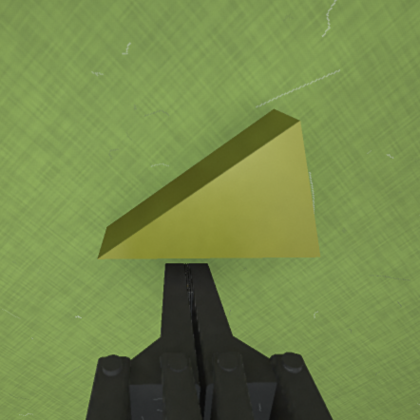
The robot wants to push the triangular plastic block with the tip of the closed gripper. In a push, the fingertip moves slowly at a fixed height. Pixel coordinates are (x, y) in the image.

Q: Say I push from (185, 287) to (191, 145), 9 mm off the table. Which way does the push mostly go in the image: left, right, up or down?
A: up

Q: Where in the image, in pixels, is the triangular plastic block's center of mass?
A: (229, 203)

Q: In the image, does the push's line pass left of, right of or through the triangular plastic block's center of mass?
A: Left of it

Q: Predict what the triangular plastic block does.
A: It slides, and turns clockwise by about 60° (seen from above).
